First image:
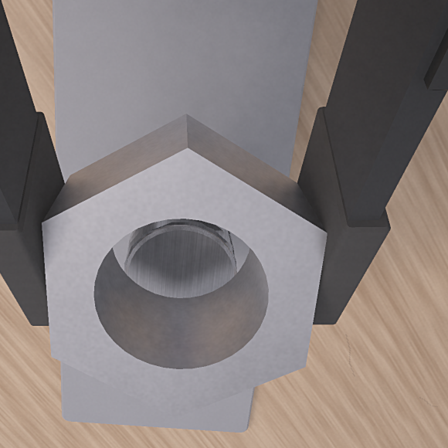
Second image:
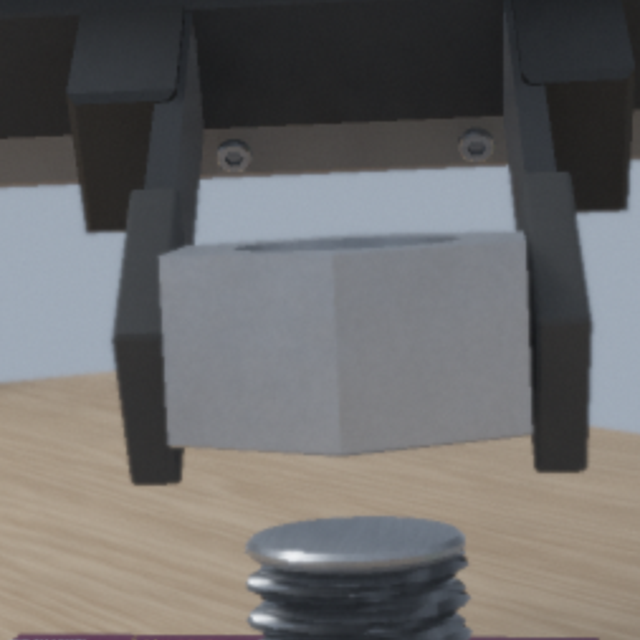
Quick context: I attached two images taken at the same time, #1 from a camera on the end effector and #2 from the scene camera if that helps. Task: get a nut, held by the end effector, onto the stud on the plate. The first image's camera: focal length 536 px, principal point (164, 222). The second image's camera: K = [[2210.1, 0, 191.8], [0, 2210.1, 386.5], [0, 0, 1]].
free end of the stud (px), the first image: (180, 278)
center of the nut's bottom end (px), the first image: (180, 237)
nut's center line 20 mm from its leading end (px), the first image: (180, 297)
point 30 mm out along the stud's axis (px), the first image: (181, 376)
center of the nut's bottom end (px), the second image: (354, 427)
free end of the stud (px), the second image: (355, 534)
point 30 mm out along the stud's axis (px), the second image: (343, 248)
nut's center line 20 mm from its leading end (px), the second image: (347, 247)
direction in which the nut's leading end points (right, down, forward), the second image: [0.05, 0.99, 0.11]
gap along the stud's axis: 9.4 mm
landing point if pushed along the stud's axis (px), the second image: (358, 512)
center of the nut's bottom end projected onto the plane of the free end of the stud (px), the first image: (180, 216)

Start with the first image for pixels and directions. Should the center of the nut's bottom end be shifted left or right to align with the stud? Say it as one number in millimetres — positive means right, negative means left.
0.0

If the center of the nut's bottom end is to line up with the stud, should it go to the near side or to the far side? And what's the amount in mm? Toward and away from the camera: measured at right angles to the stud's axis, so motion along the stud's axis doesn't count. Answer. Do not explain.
far side, 13.7 mm

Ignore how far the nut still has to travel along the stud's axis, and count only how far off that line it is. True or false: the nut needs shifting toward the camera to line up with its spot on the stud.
False

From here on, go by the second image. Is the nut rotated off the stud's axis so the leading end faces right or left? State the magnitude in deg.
0 degrees
